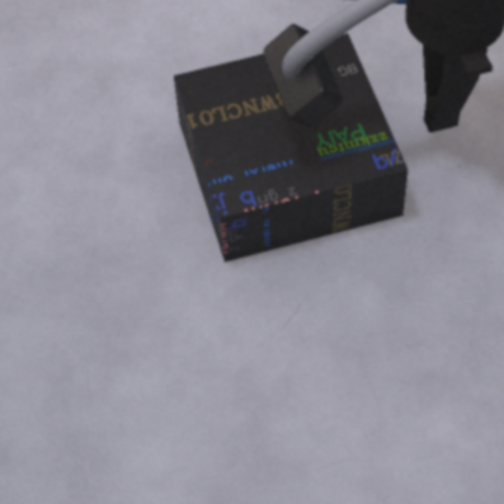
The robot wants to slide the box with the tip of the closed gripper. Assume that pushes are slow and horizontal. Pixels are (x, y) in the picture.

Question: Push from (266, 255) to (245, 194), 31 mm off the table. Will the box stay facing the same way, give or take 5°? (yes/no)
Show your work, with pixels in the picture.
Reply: In the picture, it goes mostly up.
The center of mass is at (287, 145).
The push's line passes left of the center of mass.
Pushing up, left of the center of mass, turns it clockwise.
Answer: no
